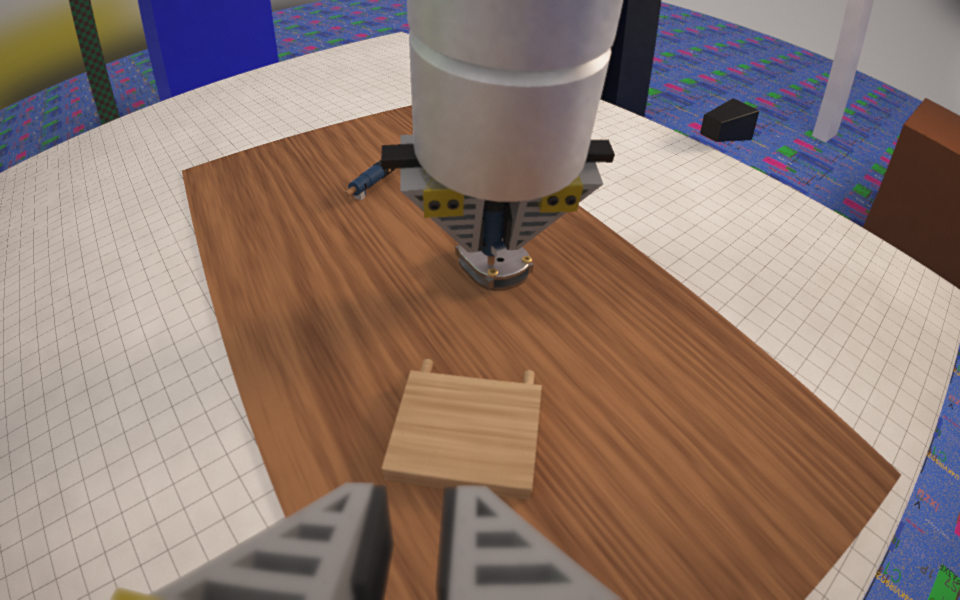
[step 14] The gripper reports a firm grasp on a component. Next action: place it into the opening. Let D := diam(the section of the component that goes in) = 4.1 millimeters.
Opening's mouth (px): [500, 259]
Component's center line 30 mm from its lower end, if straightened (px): [492, 215]
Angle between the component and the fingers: 14.9°
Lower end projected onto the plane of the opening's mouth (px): [491, 264]
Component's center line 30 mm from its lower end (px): [492, 214]
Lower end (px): [491, 262]

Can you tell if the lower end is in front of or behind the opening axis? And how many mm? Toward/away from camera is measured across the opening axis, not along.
In front, 4 mm

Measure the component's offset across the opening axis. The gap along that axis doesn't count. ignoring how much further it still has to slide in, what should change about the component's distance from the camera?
make it farther
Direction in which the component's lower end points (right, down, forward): [-0.02, 0.76, 0.65]
